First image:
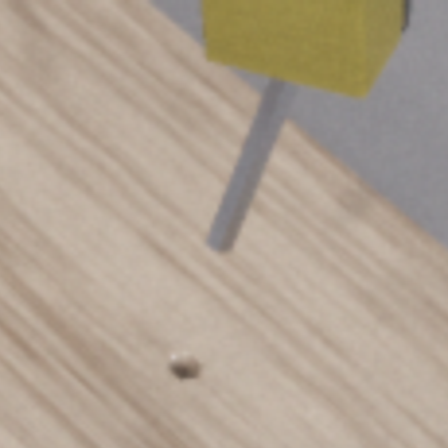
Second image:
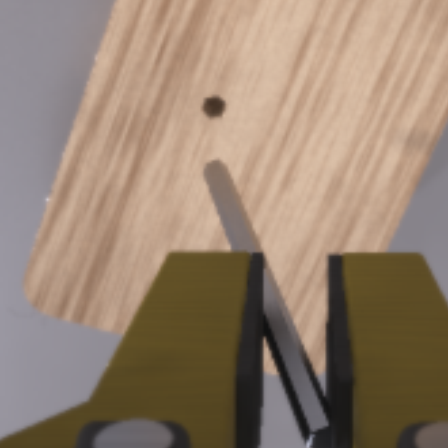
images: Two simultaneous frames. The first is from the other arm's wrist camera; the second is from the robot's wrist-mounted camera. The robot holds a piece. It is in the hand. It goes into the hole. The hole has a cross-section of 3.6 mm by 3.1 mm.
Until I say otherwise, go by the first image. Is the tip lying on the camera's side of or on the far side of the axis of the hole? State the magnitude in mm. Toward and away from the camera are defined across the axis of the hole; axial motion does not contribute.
0 mm
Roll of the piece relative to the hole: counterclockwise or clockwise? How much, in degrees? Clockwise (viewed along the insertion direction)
Can't tell exactly from this view: probably between 1° clockwise and 30° counterclockwise. I'd look again from closer, or from another side.
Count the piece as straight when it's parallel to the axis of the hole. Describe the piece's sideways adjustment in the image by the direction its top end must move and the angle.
Left, 5°
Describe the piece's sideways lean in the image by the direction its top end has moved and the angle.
Right, 5°
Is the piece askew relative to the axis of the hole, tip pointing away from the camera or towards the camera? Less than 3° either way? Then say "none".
towards
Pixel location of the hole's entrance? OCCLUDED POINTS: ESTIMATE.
(185,365)
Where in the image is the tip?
(218,244)
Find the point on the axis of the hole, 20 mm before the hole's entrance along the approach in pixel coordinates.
(223,235)
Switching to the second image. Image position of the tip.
(214,168)
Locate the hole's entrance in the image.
(214,107)
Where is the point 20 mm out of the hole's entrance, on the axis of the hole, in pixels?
(213,176)
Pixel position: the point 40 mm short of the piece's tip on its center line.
(305,394)
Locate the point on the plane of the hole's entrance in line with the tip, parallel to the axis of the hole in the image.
(214,106)
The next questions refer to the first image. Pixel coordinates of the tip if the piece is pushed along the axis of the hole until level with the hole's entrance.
(184,364)
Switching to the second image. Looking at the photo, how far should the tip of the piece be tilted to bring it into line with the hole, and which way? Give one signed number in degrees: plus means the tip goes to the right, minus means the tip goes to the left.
12°
